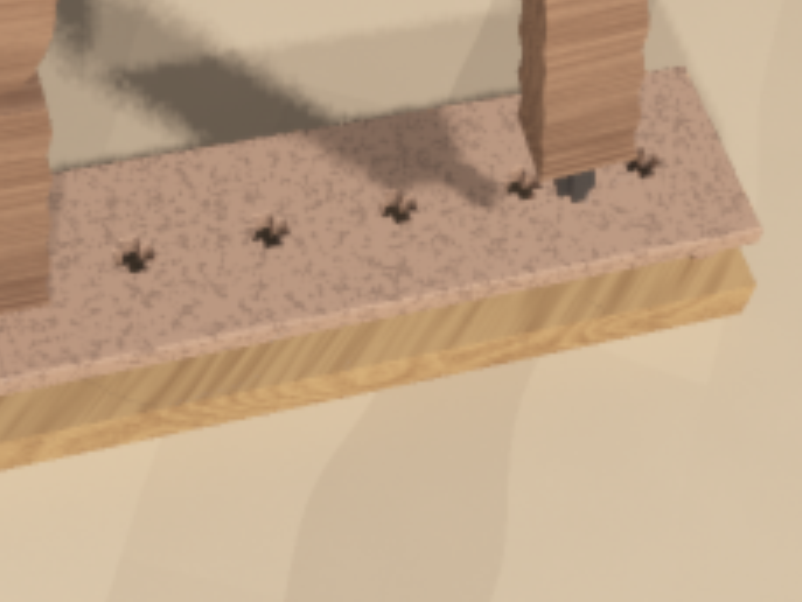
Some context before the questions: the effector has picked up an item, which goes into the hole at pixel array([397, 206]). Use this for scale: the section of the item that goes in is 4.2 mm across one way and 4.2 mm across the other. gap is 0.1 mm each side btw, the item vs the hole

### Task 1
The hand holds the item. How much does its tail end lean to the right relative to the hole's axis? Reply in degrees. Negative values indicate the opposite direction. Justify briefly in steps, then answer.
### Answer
Lower end at (574, 187)
30 mm back along its center line: (582, 31)
If it were straight, that would be at (638, 18)
The difference has a component of 49.9 px to the left
At about 9.98 px/mm, that's 49.9 / 9.98 = 5.0 mm
Its tail end leans asin(5.0 / 30) = 10° that way, so its lower end points to the right
So: -10
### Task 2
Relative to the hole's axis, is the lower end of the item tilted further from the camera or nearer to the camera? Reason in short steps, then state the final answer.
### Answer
Lower end at (574, 187)
30 mm back along its center line: (582, 31)
If it were straight, that would be at (638, 18)
The difference has a component of 24.8 px nearer to the camera
At about 7.49 px/mm, that's 24.8 / 7.49 = 3.3 mm
Its tail end leans asin(3.3 / 30) = 6° that way, so its lower end points further from the camera
So: further
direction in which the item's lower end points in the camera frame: [0.02, 0.50, 0.86]
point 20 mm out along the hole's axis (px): (424, 103)
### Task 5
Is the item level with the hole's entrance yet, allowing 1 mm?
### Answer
no
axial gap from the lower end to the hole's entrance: 13.0 mm
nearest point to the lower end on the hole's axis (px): (414, 141)
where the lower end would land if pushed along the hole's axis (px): (550, 249)
